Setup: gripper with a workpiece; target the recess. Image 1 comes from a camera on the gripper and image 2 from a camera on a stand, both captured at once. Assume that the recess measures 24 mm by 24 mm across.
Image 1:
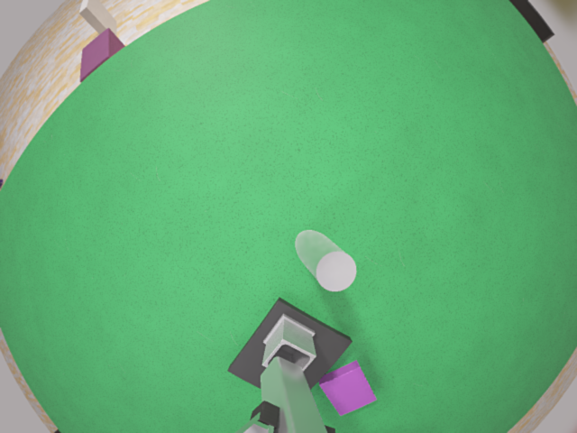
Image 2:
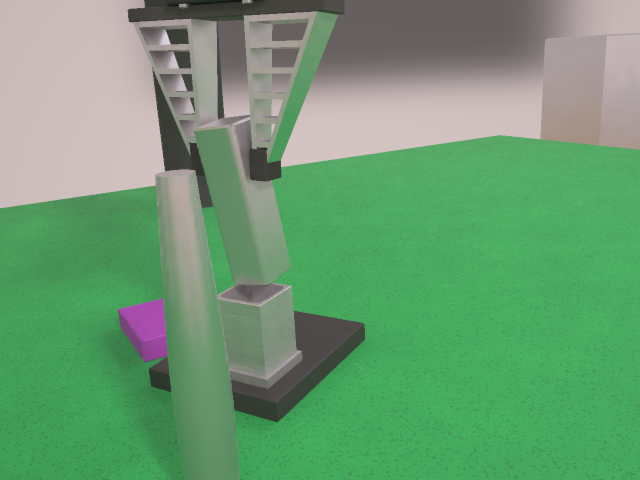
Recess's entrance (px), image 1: (288, 361)
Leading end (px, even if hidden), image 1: (281, 372)
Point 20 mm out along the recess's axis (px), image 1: (288, 378)
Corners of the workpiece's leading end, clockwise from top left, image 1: (276, 356), (301, 367), (285, 387), (260, 376)
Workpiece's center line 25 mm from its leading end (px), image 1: (285, 393)
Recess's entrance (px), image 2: (252, 291)
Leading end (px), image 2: (262, 275)
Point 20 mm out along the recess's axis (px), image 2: (248, 252)
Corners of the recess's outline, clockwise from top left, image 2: (217, 296), (246, 280), (286, 286), (258, 303)
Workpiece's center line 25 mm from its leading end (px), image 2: (251, 229)
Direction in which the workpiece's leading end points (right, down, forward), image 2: [0.19, 0.92, 0.33]
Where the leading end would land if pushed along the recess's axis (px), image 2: (263, 285)
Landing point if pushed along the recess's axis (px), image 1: (281, 368)

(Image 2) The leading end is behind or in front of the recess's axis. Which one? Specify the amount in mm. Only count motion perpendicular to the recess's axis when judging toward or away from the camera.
6.1 mm behind

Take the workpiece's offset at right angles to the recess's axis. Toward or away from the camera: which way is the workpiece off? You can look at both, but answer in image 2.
Away from the camera

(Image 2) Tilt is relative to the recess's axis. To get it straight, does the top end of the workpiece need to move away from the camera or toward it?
Away

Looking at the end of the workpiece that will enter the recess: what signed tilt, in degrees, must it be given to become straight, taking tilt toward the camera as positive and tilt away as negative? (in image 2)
2.3°

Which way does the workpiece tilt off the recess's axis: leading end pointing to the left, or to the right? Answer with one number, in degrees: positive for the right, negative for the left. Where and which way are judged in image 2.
8.2

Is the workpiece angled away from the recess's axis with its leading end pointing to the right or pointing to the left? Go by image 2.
Right

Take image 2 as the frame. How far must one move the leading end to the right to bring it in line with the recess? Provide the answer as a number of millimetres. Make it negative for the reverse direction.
-5.8

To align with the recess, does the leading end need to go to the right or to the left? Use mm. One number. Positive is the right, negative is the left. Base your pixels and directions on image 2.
-5.8
